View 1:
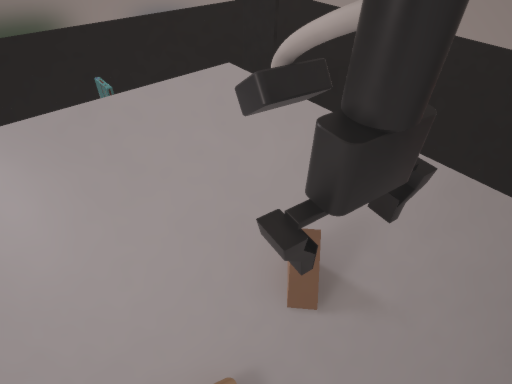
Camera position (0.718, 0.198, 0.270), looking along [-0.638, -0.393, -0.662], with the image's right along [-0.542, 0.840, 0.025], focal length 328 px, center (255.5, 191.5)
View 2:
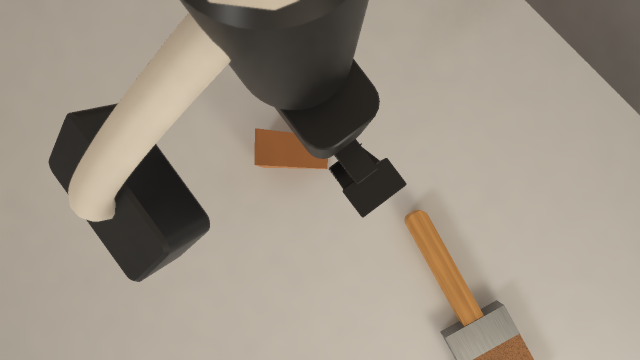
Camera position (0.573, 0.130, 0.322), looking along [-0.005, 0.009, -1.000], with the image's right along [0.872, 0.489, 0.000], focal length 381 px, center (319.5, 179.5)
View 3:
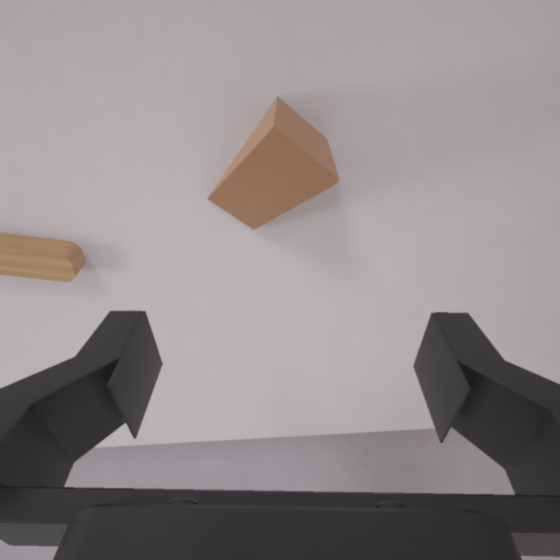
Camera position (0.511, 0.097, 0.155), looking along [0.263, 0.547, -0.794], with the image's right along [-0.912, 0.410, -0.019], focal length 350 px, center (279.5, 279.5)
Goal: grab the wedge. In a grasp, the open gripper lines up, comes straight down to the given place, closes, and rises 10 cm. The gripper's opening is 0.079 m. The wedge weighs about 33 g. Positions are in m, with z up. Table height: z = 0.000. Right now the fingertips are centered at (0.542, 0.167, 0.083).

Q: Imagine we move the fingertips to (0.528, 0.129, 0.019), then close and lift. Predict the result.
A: It's held firmly, and lifts cleanly.

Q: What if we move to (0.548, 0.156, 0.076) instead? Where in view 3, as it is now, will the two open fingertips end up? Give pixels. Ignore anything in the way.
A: (123, 303) and (386, 304)

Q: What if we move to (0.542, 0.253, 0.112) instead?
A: (272, 545) and (490, 549)
